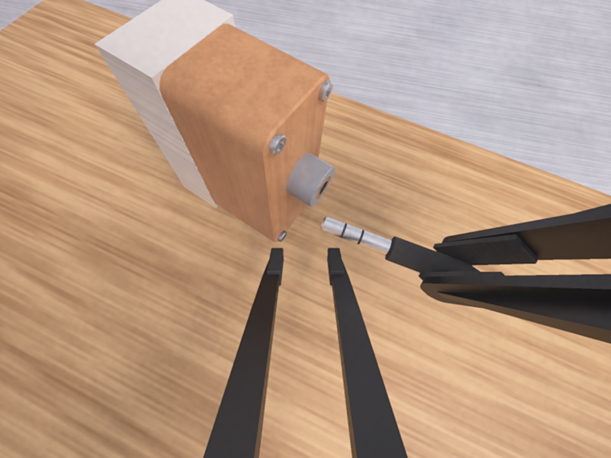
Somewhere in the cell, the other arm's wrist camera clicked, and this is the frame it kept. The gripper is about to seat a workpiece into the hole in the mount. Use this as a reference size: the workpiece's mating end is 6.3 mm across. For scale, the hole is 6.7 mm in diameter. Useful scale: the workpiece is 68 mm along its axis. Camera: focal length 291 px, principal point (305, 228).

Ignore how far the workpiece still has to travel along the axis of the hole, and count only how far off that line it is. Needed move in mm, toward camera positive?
-4.5 mm

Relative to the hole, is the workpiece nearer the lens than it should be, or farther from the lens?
Nearer

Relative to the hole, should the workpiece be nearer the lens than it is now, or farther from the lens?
Farther

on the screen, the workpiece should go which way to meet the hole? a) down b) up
b

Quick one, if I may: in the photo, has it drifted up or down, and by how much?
Down, 13.0 mm

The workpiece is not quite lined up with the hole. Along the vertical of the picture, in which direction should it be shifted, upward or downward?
Upward

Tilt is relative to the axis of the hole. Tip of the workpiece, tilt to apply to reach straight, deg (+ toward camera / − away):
-7°

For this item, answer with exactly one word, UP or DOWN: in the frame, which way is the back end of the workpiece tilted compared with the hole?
UP

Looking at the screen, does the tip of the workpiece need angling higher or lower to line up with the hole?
Higher
